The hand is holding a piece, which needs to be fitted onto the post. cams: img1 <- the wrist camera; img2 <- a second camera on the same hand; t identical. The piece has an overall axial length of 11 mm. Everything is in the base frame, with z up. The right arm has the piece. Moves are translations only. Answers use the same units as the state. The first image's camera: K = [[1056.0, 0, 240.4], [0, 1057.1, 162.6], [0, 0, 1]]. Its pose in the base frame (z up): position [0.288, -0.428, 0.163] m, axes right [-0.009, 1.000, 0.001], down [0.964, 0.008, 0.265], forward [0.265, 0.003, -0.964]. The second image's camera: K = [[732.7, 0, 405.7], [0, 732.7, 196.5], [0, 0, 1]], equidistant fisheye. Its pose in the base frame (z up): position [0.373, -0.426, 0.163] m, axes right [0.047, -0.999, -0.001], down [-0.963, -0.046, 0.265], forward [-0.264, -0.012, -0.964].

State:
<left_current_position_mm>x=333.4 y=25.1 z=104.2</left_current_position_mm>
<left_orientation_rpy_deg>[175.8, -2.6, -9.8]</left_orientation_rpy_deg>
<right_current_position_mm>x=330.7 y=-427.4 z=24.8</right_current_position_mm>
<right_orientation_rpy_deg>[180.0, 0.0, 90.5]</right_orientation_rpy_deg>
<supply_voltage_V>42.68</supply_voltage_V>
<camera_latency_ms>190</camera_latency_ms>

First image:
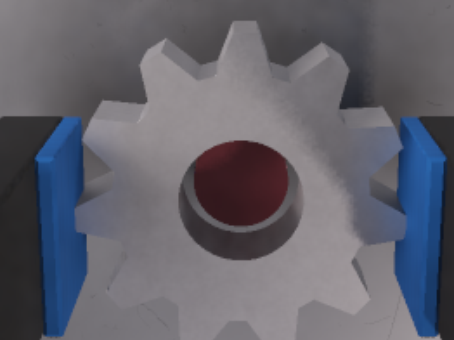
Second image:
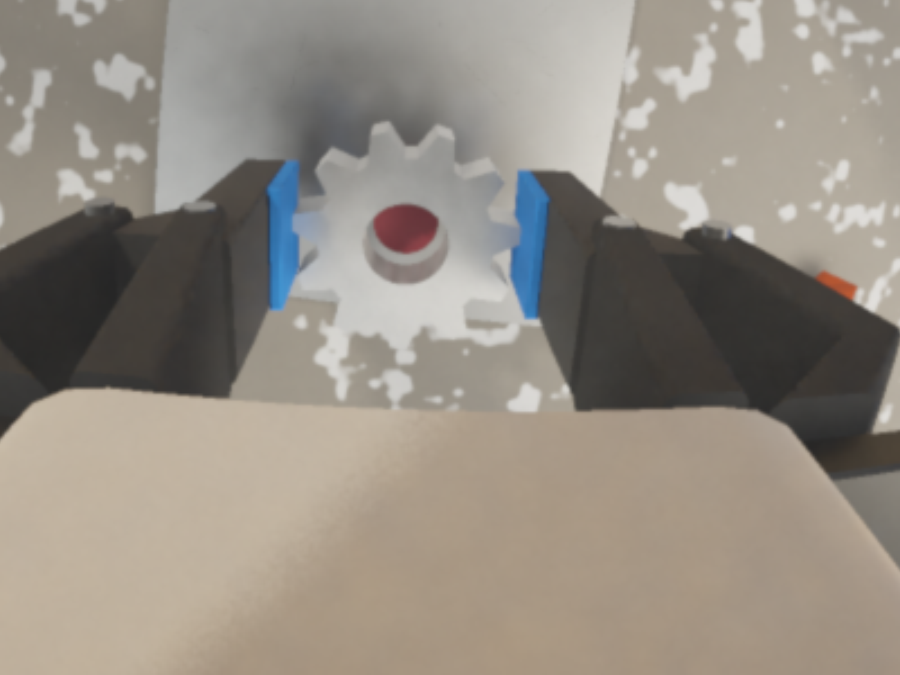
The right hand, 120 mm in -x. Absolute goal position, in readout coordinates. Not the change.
x=210.7 y=-427.4 z=24.8
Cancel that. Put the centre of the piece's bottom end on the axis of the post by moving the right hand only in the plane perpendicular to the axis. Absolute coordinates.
x=331.4 y=-427.4 z=24.8
